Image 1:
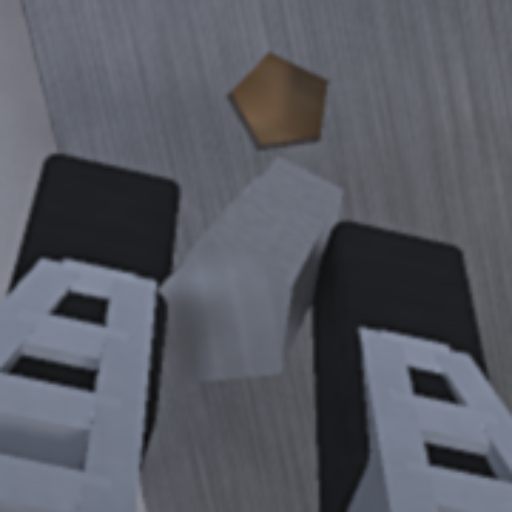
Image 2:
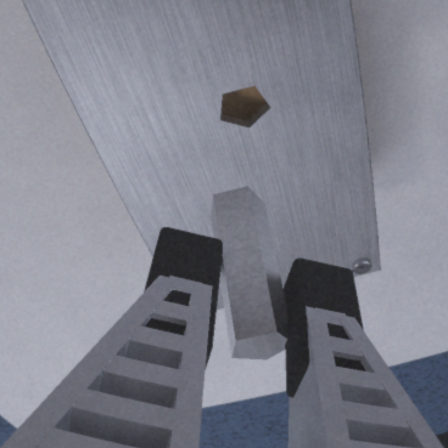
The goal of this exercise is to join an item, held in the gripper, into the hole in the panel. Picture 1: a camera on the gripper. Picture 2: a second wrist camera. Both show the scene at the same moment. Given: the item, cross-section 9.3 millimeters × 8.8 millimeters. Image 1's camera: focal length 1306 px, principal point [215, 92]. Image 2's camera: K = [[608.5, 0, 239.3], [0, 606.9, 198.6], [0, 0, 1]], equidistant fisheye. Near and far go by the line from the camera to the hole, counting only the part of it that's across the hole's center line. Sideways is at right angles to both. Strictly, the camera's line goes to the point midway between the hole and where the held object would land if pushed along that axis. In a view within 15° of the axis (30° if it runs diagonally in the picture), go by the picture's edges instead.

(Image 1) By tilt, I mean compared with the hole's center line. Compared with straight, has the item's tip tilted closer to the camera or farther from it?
Farther from the camera.

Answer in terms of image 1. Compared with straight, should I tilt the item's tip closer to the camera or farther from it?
Closer to the camera.

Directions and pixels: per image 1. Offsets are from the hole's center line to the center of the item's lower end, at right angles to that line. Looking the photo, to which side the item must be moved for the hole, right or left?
Left

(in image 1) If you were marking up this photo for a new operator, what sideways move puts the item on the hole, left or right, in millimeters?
Left, 5 mm

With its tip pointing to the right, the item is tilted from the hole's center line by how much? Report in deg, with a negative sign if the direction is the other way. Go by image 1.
4

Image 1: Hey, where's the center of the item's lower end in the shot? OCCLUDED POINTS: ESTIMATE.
[288, 215]

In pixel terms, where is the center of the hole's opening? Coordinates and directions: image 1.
[280, 104]

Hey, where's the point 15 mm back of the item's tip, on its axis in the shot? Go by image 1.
[254, 267]

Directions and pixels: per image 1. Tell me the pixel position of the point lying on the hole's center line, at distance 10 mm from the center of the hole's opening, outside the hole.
[264, 133]

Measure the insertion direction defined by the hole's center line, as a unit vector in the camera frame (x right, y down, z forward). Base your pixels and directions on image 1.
[0.19, -0.26, 0.95]

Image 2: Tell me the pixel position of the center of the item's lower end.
[235, 204]

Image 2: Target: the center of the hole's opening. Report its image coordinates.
[243, 107]

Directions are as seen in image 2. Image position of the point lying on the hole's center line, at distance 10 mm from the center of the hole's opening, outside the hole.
[250, 138]

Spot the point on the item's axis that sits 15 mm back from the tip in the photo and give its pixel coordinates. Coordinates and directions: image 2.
[249, 282]

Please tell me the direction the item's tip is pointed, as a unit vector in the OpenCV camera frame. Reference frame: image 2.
[-0.14, -0.77, 0.62]

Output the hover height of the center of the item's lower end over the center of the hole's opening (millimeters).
28 mm

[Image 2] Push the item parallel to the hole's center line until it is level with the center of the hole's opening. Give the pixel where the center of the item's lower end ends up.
[219, 105]

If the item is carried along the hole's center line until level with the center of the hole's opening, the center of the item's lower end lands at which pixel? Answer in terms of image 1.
[326, 117]

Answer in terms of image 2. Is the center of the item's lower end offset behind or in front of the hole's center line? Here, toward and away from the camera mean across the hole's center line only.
In front

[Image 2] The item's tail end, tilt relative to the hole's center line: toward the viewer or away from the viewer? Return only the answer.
Away

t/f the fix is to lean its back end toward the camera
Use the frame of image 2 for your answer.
true

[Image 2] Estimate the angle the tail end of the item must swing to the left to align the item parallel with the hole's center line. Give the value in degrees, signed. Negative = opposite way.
1

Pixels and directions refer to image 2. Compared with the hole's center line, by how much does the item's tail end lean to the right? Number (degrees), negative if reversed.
1
